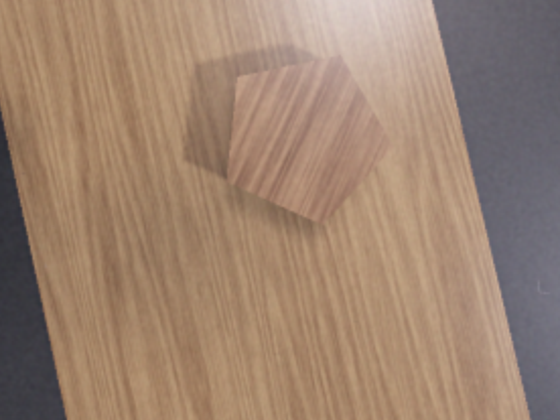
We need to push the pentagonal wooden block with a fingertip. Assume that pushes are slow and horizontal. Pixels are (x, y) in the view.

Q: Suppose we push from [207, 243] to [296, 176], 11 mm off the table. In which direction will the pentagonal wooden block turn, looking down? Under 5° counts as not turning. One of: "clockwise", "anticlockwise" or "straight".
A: anticlockwise
